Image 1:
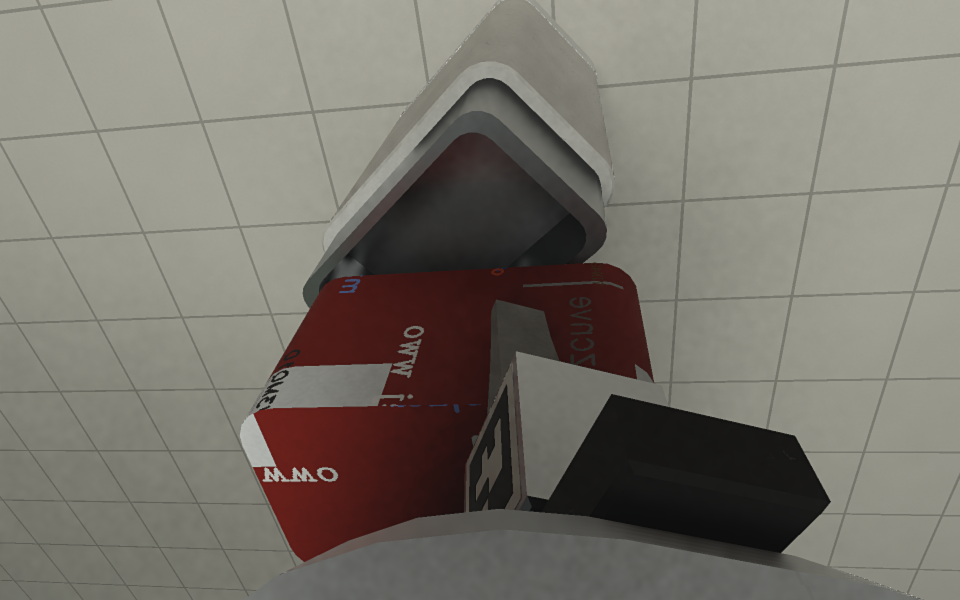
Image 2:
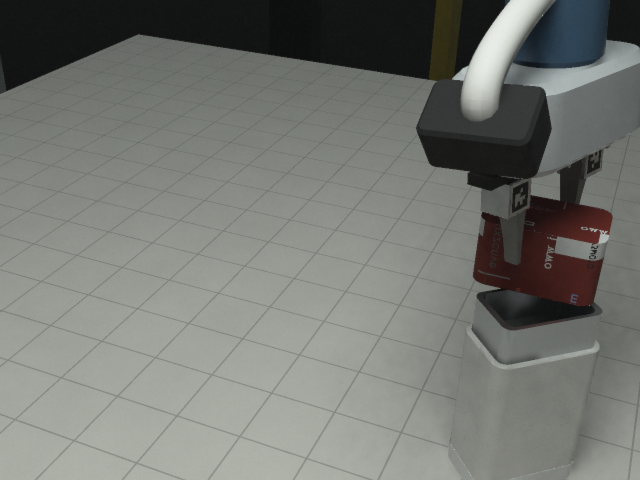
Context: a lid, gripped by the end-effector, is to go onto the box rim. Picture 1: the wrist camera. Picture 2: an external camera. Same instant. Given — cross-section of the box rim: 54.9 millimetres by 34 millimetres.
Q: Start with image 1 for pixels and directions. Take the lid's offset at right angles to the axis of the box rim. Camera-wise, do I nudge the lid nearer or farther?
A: nearer

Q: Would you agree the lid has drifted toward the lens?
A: No

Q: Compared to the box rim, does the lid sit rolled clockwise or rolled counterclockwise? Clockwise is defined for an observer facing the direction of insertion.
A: clockwise

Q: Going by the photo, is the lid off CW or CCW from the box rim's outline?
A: It's off 40° CW.

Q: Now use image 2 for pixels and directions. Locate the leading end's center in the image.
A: (535, 275)

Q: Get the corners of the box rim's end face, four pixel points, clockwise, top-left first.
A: (472, 293), (567, 277), (606, 313), (506, 332)

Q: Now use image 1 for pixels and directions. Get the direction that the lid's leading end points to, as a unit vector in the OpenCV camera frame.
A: [0.11, -0.55, 0.83]

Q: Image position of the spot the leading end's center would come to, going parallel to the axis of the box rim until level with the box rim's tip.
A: (482, 339)

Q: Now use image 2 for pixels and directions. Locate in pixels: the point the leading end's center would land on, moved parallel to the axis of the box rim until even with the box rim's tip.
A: (534, 283)

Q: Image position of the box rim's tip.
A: (538, 303)

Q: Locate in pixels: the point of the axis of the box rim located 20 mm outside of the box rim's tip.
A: (545, 268)

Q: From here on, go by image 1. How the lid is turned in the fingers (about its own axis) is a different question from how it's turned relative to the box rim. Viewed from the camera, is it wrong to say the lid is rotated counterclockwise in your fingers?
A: No

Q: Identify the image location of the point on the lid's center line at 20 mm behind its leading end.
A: (467, 428)

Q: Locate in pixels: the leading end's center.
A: (479, 354)

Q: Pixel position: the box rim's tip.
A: (445, 267)
